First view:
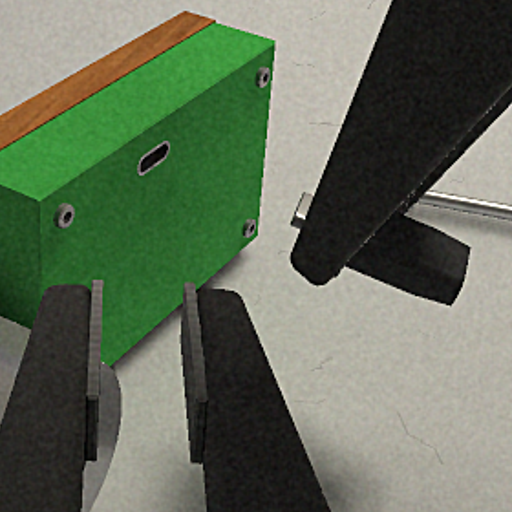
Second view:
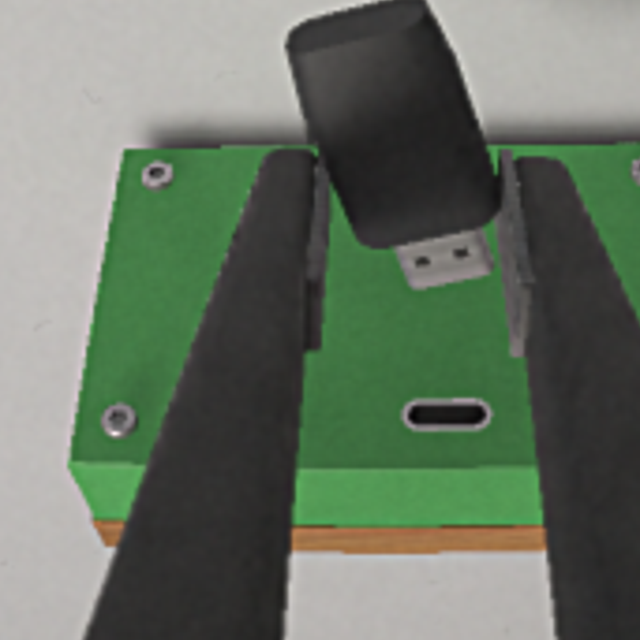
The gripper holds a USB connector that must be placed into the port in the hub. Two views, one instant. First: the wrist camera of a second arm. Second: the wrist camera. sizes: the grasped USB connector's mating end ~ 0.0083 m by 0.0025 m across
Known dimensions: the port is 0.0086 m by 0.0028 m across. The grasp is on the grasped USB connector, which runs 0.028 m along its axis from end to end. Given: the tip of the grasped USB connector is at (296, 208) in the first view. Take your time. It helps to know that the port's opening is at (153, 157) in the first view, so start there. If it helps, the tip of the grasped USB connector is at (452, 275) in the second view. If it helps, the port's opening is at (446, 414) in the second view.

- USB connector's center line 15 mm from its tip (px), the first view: (384, 244)
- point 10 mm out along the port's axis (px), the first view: (202, 176)
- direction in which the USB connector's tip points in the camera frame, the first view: [-0.91, -0.39, 0.11]
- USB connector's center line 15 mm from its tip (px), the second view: (403, 148)
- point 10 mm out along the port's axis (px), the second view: (447, 368)
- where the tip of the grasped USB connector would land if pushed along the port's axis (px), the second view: (451, 423)
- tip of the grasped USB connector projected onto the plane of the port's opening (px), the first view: (152, 153)
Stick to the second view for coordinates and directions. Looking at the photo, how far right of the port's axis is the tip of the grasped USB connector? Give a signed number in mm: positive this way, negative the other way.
+0.5
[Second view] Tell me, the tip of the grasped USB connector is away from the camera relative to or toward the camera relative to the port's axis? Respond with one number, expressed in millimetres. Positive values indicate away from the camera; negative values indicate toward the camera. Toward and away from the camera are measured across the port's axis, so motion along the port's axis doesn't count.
-1.0
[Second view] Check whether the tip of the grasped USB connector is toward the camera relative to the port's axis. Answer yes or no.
yes
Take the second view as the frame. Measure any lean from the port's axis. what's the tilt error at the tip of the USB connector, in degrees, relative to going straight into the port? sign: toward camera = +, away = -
+14°
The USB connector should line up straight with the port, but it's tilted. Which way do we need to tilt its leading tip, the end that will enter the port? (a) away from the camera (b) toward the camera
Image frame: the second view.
a
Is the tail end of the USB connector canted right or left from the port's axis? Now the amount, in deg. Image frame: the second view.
16° left
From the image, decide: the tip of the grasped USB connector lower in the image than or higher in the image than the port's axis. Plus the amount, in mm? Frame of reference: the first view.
0.6 mm higher
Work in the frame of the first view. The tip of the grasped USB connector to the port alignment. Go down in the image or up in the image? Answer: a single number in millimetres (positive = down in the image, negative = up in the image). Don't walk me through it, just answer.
+0.6
